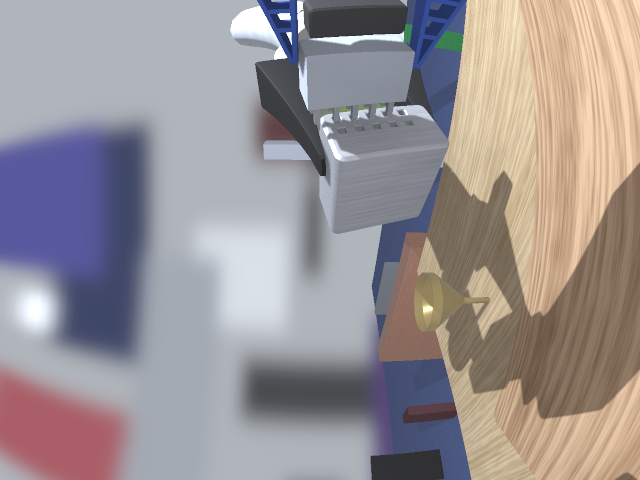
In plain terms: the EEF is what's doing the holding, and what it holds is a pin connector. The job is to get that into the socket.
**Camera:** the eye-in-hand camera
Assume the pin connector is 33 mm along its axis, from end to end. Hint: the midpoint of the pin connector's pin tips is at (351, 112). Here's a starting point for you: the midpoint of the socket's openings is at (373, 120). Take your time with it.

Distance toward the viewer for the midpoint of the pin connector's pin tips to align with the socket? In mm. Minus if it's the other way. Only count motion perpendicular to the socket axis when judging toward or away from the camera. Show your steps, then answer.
Leading end at (351, 112), socket at (373, 120)
Gap along the axis ≈ 4.8 mm
Pushed straight in, it lands at (350, 121)
Its miss has a component of 4.0 px toward the viewer
Scale that way ≈ 1.34 px/mm
Offset = 4.0 / 1.34 = 3.0 mm
Answer: -3.0
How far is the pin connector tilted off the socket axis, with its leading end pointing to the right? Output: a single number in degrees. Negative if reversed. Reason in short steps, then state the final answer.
Leading end at (351, 112)
30 mm back along its center line: (355, 50)
If it were straight, that would be at (356, 51)
The difference has a component of 0.9 px to the left
At about 2.68 px/mm, that's 0.9 / 2.68 = 0.3 mm
Its tail end leans asin(0.3 / 30) = 1° that way, so its leading end points to the right
Answer: 1
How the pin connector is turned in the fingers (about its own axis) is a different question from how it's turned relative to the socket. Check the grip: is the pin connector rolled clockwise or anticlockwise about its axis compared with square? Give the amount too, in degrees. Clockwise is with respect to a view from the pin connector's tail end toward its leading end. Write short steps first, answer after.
Across its leading end, its midline runs from (312, 117) to (387, 109)
Square in the fingers, that would run from (311, 112) to (390, 114)
So it's rolled about 13° anticlockwise
Answer: 13° anticlockwise
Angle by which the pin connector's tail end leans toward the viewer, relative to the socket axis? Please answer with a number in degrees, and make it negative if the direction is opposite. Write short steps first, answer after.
Leading end at (351, 112)
30 mm back along its center line: (355, 50)
If it were straight, that would be at (356, 51)
The difference has a component of 1.0 px away from the viewer
At about 1.08 px/mm, that's 1.0 / 1.08 = 0.9 mm
Its tail end leans asin(0.9 / 30) = 2° that way, so its leading end points toward the viewer
Answer: -2
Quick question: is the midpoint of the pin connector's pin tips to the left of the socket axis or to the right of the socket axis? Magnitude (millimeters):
10.4 mm left
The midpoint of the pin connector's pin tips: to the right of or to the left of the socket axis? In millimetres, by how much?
10.4 mm left
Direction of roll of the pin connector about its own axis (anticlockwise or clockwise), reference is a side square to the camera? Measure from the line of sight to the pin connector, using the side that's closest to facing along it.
anticlockwise
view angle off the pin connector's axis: 55°
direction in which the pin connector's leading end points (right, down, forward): [0.00, 0.53, 0.85]
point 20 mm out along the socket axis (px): (379, 83)
